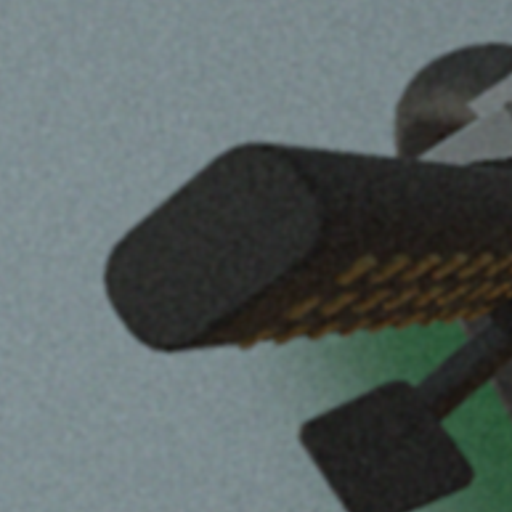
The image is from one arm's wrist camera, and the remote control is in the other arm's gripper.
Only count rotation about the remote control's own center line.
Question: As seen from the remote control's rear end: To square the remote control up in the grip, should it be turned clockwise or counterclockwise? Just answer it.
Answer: Counterclockwise
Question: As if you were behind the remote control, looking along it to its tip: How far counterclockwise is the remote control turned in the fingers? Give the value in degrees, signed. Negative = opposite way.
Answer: -3
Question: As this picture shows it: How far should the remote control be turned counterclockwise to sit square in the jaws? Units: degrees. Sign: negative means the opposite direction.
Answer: -3
